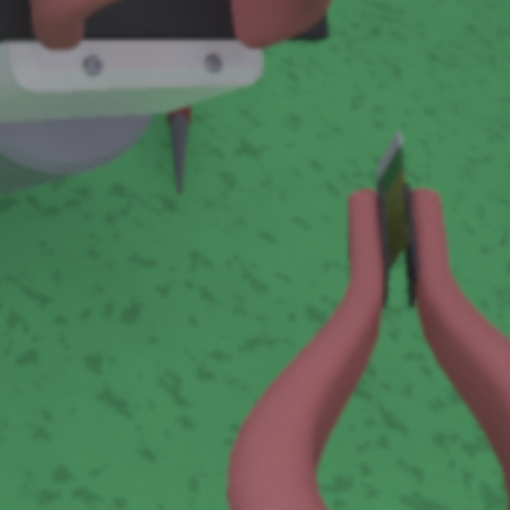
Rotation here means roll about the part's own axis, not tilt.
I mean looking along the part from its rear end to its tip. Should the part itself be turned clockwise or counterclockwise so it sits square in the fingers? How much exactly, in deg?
counterclockwise, 24 deg
